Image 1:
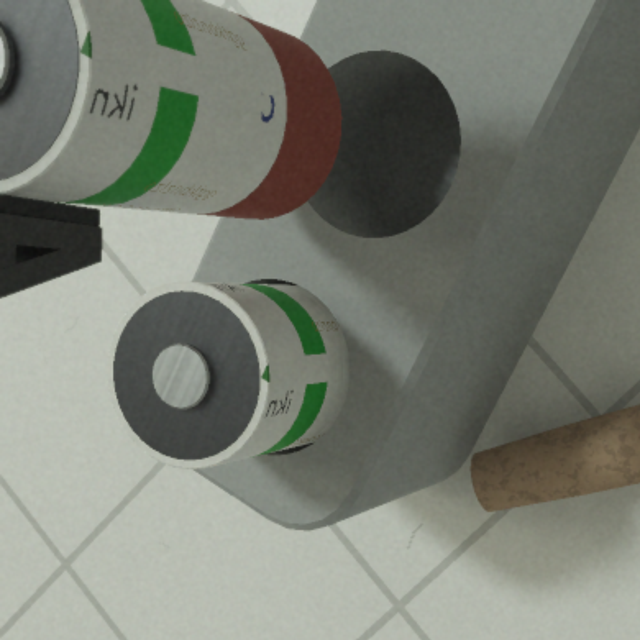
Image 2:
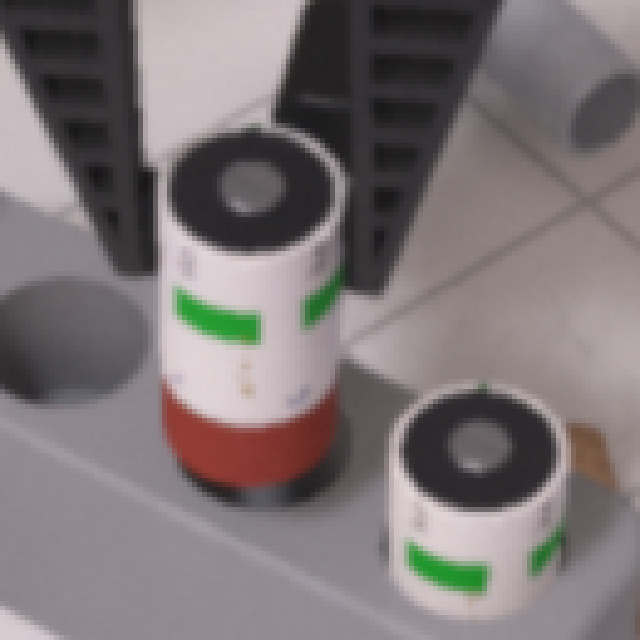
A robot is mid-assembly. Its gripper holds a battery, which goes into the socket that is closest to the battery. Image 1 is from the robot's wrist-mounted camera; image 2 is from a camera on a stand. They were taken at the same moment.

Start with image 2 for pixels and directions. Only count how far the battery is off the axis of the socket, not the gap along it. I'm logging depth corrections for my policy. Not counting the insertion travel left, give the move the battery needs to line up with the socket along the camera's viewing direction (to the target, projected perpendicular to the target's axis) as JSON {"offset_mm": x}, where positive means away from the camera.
{"offset_mm": 9.6}
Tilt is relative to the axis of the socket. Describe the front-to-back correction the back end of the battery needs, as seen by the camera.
Leaning away from the camera
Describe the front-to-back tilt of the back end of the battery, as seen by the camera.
Leaning toward the camera
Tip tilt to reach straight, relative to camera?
2° toward the camera.
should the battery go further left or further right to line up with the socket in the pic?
further right
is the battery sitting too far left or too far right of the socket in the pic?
too far left
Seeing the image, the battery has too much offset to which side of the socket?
The left
